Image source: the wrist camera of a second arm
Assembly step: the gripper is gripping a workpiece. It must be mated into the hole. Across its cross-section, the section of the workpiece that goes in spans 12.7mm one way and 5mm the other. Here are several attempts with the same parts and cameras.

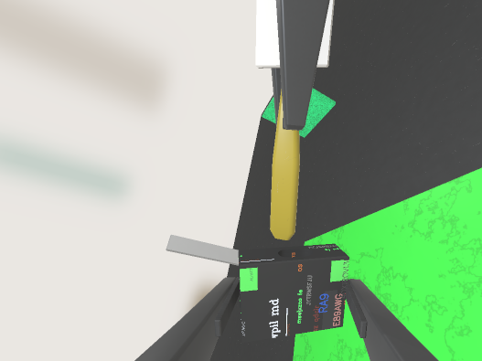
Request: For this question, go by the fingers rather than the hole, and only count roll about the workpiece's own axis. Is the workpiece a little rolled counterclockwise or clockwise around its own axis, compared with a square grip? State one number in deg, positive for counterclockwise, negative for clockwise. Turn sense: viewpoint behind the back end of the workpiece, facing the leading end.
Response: -32

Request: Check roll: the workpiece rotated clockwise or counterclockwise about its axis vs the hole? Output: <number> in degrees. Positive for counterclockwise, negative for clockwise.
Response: -32

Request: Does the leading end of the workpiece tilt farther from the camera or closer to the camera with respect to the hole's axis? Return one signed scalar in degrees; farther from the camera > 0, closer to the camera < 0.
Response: 1

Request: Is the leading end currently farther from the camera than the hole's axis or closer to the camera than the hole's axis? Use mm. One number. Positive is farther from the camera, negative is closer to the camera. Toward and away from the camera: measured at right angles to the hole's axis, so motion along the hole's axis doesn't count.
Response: 3.3

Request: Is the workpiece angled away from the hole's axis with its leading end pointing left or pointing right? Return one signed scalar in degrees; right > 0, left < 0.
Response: -2

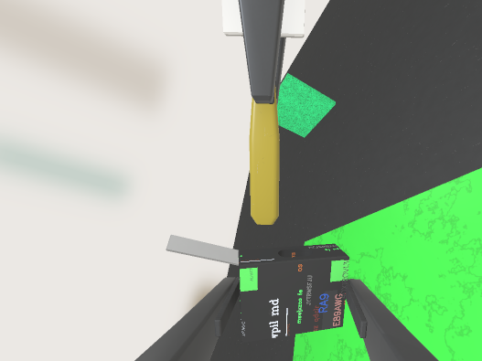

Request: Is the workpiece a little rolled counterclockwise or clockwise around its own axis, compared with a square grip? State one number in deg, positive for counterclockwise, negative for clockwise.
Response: 0

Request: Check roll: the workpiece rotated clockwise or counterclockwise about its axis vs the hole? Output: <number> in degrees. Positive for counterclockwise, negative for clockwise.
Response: -16

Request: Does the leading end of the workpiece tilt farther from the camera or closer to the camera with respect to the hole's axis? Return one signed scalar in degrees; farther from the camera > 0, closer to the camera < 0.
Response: 0

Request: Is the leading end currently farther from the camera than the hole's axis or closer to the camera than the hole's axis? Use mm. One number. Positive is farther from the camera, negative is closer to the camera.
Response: -1.6

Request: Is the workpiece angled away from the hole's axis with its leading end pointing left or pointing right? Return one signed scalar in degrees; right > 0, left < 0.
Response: 0

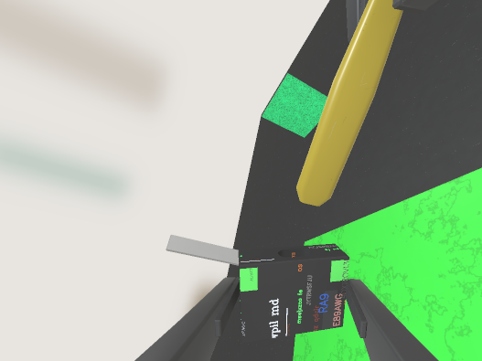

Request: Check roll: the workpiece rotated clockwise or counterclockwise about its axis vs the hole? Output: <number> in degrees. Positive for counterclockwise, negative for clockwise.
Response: -4

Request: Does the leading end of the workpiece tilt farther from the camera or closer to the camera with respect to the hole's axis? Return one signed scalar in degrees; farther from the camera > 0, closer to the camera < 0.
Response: 12

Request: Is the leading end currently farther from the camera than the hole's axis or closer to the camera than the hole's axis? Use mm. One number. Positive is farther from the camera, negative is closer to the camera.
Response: -26.8

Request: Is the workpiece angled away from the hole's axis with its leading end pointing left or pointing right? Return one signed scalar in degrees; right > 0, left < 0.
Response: -17

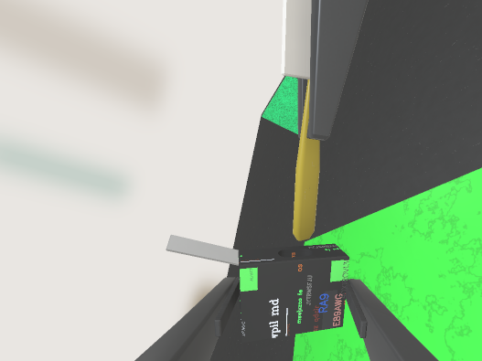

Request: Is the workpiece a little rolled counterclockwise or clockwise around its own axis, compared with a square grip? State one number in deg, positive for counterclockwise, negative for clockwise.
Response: 19

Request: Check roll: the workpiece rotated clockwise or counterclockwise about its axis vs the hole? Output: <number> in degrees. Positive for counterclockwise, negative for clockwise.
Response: 19

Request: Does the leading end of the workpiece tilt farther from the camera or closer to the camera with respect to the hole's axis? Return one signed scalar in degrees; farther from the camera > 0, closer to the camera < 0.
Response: 6

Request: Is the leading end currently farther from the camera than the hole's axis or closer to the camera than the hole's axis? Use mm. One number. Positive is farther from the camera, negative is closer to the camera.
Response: 12.3

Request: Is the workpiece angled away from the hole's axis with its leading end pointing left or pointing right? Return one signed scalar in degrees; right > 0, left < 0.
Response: -1

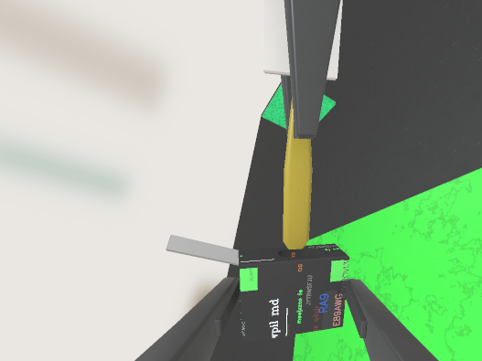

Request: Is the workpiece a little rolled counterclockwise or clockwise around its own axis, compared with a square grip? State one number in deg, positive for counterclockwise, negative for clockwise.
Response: 0

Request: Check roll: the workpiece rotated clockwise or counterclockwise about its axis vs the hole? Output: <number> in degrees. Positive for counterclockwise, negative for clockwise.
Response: 0

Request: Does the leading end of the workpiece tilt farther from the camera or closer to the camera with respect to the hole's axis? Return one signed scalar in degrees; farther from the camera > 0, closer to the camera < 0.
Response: 0

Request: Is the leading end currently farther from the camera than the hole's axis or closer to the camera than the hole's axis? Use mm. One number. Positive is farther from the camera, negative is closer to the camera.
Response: 0.0

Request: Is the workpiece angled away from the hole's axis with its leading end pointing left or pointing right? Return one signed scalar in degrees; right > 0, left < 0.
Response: 0

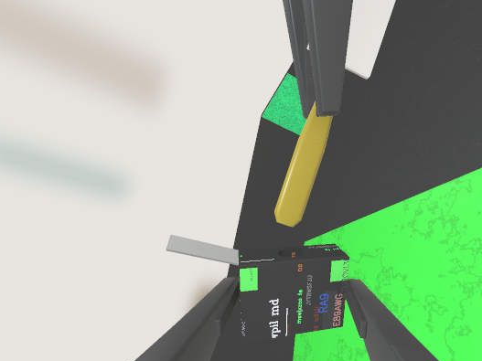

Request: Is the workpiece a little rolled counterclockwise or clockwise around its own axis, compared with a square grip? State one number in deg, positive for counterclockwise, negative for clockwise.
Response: -7

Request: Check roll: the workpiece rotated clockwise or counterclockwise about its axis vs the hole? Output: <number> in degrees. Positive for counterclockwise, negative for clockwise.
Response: -4

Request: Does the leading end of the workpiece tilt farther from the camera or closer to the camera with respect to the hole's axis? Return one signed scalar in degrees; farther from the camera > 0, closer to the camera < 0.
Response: -14

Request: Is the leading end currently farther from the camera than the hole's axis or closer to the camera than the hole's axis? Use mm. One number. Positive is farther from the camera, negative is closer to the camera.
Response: -6.3

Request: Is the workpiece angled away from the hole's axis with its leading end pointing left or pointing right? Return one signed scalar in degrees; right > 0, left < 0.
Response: -17

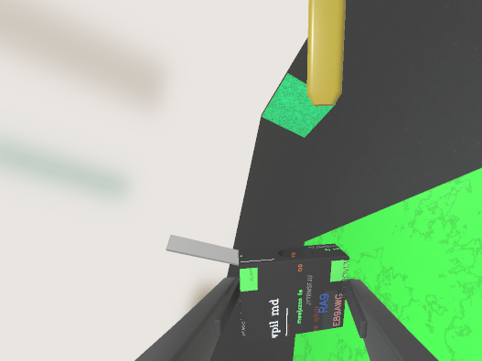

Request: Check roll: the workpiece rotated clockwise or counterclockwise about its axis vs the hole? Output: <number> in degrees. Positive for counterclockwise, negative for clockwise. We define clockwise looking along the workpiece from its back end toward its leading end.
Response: -25

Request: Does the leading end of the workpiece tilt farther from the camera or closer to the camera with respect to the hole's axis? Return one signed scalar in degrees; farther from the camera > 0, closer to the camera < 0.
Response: -4

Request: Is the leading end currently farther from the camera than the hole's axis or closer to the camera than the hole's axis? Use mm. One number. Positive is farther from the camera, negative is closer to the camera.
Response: -11.8

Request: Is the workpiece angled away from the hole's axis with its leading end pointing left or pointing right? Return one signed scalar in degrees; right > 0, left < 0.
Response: 1

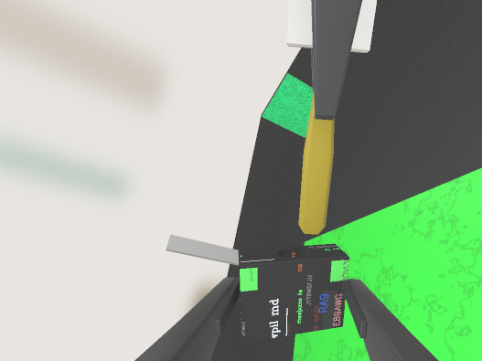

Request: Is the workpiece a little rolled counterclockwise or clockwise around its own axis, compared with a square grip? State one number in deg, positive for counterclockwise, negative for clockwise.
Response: 4

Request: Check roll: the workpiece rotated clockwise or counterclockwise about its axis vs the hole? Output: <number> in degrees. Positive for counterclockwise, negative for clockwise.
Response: -11

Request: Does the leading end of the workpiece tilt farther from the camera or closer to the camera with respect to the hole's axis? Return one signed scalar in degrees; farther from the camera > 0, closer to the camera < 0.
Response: 6

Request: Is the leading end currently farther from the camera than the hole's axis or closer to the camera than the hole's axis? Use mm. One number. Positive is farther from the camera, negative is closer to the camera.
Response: 0.7

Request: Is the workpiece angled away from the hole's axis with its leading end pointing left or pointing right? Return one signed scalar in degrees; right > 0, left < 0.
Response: -2
